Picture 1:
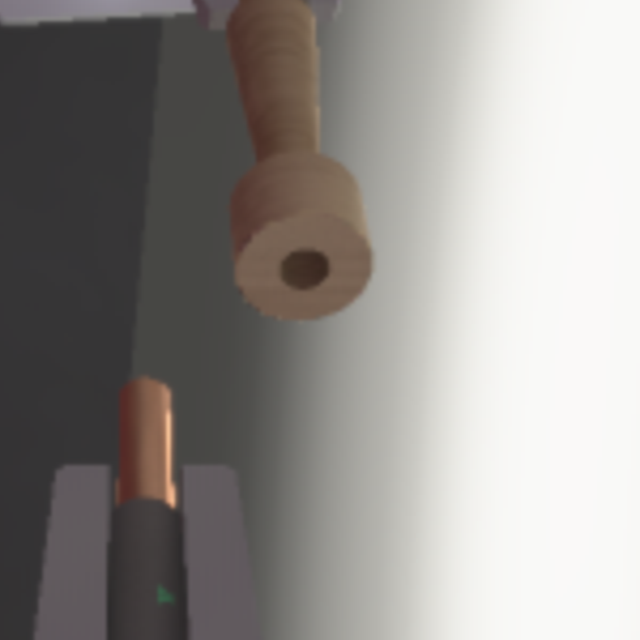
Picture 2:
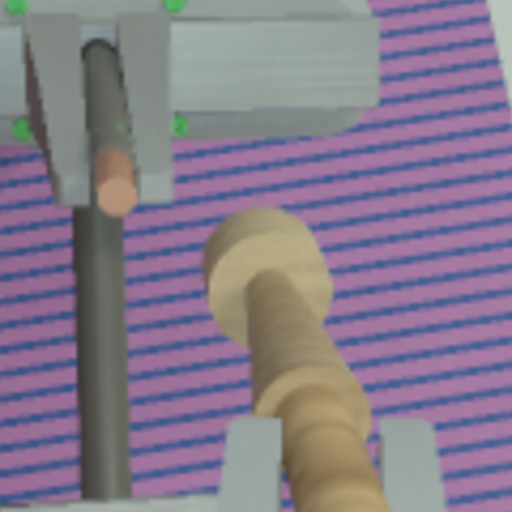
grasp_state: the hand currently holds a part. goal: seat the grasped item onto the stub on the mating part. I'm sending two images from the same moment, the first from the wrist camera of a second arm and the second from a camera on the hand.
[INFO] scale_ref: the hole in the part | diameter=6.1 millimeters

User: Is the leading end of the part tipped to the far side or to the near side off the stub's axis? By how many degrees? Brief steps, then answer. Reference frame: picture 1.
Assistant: Leading end at (304, 269)
50 mm back along its center line: (273, 49)
If it were straight, that would be at (275, 61)
The difference has a component of 12.6 px to the near side
At about 6.26 px/mm, that's 12.6 / 6.26 = 2.0 mm
Its rear end leans asin(2.0 / 50) = 2° that way, so its leading end points to the far side
Answer: far side, 2 degrees
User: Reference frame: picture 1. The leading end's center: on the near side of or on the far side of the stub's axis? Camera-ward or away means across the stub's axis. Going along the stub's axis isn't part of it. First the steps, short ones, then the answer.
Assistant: Picture 1: leading end at (304, 269), stub at (144, 397)
Picture 2: leading end at (260, 263), stub at (117, 196)
Let g be the gap along the axis, d the offset away from picture 1's camera, and s the offset to the right in picture 1
s ≈ 19.6 mm
In picture 1 it looks 15.0 mm out along the axis: 0.65 g - 0.76 d + 0.06 s = 15.0
In picture 2 it looks 11.5 mm out along the axis: 0.24 g - 0.95 d + 0.18 s = 11.5
Solving: g = 16.3 mm, d = -4.3 mm
Answer: near side
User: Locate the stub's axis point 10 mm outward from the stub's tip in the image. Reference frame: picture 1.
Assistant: (143, 342)
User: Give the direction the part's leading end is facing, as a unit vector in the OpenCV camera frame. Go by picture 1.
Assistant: [0.01, 0.65, -0.76]
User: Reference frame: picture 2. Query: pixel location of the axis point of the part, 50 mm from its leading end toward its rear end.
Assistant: (306, 403)
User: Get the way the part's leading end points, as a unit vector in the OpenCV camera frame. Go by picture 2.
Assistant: [-0.12, -0.35, 0.93]
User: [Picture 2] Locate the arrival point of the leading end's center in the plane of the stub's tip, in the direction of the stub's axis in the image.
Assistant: (248, 233)
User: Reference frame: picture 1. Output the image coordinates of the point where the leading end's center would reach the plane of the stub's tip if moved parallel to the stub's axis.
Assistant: (316, 355)
